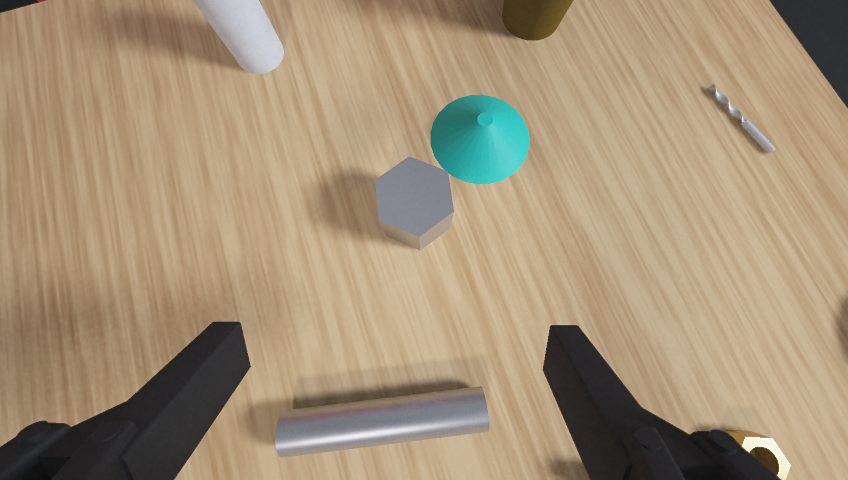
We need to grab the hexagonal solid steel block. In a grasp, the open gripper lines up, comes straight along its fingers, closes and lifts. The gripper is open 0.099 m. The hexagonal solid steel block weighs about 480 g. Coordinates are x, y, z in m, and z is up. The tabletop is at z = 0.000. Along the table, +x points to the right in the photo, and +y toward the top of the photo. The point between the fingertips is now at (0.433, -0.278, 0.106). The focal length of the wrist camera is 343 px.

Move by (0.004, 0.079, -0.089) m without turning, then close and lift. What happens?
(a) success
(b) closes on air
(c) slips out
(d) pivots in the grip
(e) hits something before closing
a

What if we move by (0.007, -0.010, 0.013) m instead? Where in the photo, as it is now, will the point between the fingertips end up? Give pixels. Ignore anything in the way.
(415, 387)

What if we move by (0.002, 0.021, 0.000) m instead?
(402, 282)

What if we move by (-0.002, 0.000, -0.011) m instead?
(392, 344)
